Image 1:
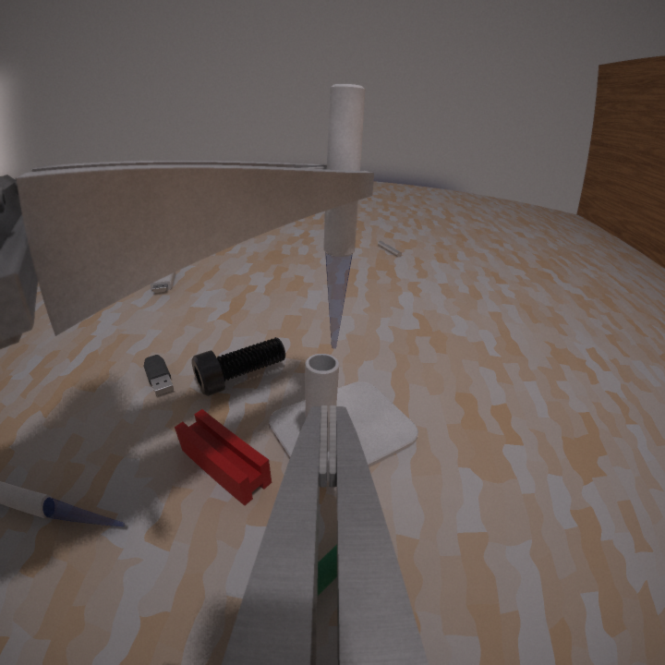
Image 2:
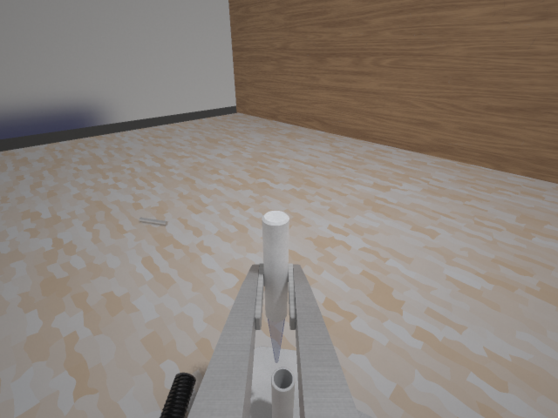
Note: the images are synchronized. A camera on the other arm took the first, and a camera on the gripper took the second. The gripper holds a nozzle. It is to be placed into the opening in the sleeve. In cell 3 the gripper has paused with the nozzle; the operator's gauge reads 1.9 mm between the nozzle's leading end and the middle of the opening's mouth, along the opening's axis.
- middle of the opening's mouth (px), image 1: (322, 362)
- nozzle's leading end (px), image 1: (333, 347)
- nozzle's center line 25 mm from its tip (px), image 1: (336, 294)
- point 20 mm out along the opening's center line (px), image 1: (323, 320)
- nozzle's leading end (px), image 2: (276, 361)
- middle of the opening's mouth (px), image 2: (283, 378)
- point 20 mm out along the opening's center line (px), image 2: (283, 358)
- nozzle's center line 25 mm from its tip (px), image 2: (276, 335)
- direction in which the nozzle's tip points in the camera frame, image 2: [0.00, 0.87, 0.50]
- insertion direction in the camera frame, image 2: [0.00, 0.87, 0.50]
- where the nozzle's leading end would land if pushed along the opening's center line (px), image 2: (276, 363)
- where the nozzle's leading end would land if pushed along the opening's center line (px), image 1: (333, 351)

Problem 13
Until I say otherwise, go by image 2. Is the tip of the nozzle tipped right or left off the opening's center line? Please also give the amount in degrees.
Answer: 0°

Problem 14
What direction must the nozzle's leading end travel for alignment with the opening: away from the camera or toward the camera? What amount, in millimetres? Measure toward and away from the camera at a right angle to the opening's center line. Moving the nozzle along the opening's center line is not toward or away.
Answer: toward, 9 mm

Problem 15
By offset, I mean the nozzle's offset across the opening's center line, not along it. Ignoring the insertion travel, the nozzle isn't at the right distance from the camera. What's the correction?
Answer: Bring it closer to the camera.
